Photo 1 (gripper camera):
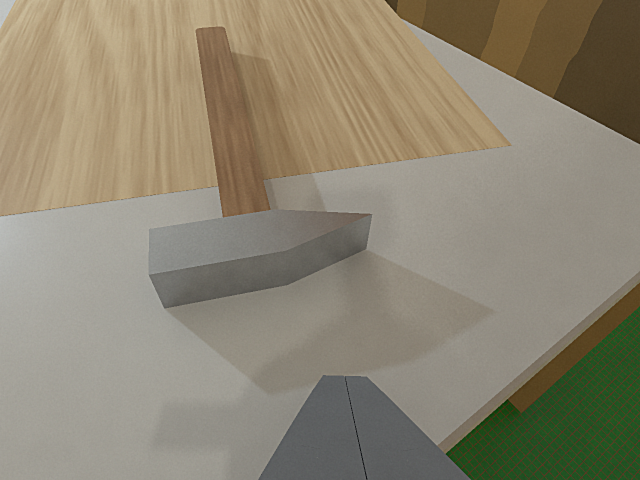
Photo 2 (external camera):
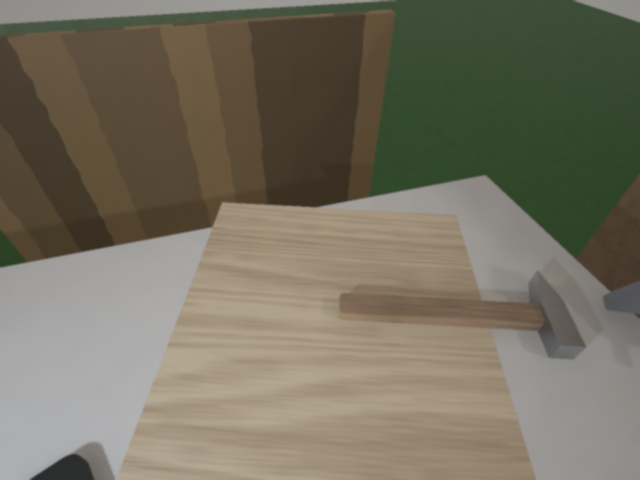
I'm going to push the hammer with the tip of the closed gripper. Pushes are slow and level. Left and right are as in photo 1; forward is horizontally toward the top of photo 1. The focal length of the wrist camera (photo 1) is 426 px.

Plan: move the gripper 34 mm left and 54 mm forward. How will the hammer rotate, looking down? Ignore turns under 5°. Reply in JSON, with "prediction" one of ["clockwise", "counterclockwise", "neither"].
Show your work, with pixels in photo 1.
The push goes from (344, 382) to (250, 243).
In photo 1, it goes mostly up.
The center of mass is at (243, 229).
The push's line passes through the center of mass.
Pushing up, through the center of mass, slides it with almost no turn.
Answer: {"prediction": "neither"}

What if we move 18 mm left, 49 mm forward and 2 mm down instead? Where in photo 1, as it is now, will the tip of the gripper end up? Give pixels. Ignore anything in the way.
(291, 256)
